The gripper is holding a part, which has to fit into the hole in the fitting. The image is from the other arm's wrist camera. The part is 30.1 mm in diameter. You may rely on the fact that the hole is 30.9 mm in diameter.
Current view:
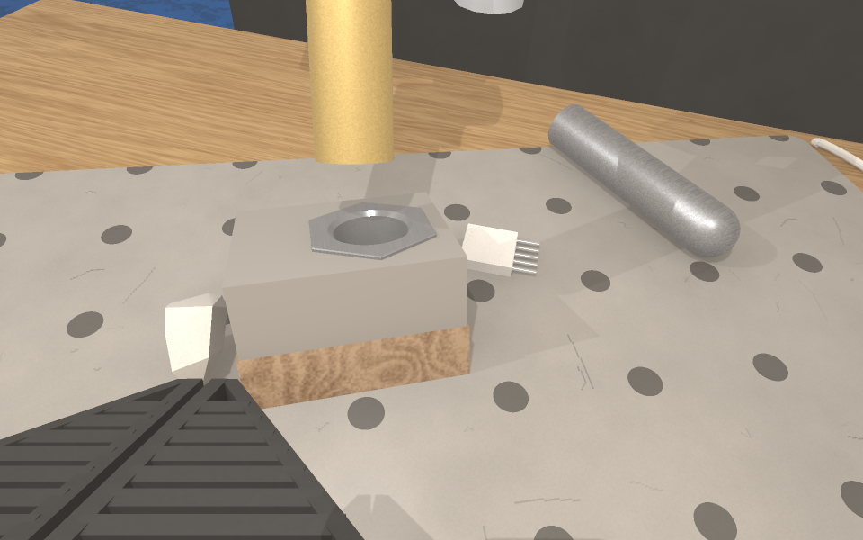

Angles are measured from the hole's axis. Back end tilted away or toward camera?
away
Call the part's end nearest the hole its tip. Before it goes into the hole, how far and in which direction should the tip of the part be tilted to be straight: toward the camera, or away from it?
11.2° away from the camera
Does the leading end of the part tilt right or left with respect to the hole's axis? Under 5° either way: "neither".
neither
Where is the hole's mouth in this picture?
(370,226)
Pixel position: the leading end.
(354,159)
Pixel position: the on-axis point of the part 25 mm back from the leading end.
(352,91)
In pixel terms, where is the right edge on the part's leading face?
(393,159)
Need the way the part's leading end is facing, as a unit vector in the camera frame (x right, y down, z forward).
[0.00, 0.96, 0.29]
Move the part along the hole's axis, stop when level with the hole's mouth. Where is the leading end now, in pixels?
(360,226)
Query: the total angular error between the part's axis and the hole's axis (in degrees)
11.5
